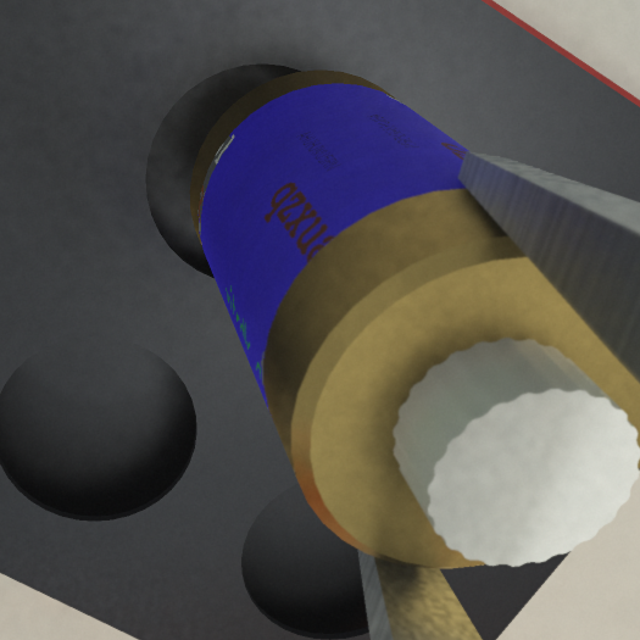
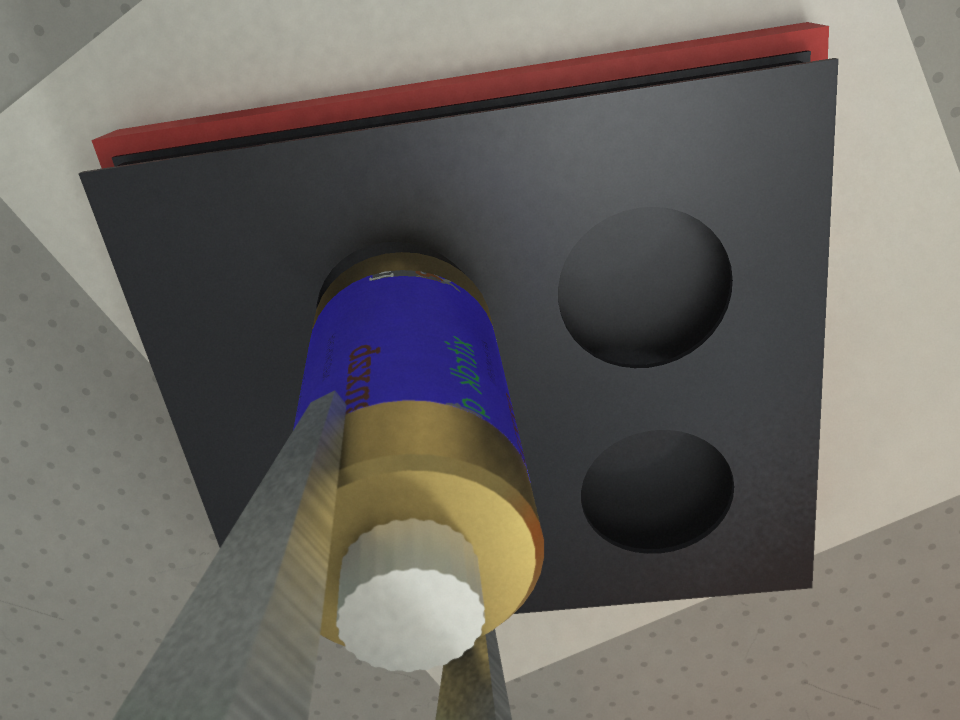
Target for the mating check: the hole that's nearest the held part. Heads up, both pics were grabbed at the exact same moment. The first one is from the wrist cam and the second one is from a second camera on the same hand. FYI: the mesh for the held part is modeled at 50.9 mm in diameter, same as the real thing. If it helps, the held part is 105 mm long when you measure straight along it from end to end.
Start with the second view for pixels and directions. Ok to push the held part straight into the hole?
No. Swing the held part's tail end 8.3° to the left, pivoting on its leading end. Move the held part 2.0 mm to the left and 7.2 mm further from the camera. Then slide it straight in.
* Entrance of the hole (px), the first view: (256, 178)
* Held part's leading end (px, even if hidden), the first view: (305, 186)
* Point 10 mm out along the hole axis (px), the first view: (263, 186)
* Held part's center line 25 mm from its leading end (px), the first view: (338, 229)
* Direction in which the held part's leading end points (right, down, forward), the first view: [-0.08, -0.44, 0.89]
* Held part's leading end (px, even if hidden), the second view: (403, 331)
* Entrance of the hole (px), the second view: (399, 322)
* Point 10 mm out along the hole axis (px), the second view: (395, 335)
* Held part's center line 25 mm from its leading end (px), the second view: (404, 377)
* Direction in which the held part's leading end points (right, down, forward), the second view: [-0.10, -0.50, 0.86]
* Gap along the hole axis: 20.7 mm
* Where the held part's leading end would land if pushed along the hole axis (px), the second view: (411, 304)
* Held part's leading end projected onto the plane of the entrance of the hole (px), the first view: (287, 169)
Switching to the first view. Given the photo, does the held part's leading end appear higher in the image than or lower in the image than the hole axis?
Higher
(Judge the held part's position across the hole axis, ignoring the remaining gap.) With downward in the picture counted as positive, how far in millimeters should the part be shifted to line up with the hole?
+2.2 mm
